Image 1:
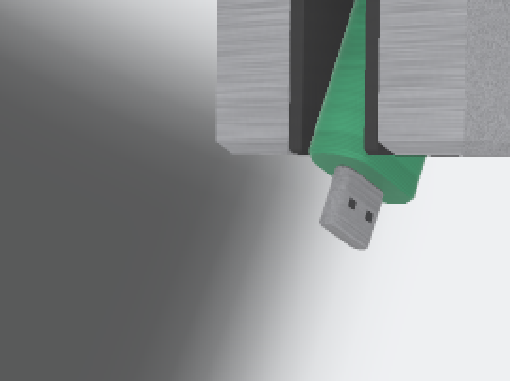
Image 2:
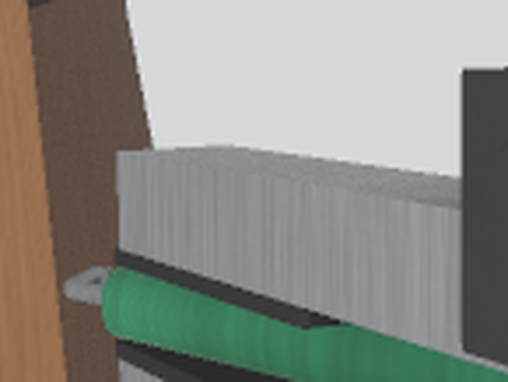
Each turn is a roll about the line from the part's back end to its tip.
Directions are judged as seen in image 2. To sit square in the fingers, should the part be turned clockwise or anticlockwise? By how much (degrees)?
Clockwise, 6°
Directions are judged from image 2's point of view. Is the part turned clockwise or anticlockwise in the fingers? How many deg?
Anticlockwise, 6°
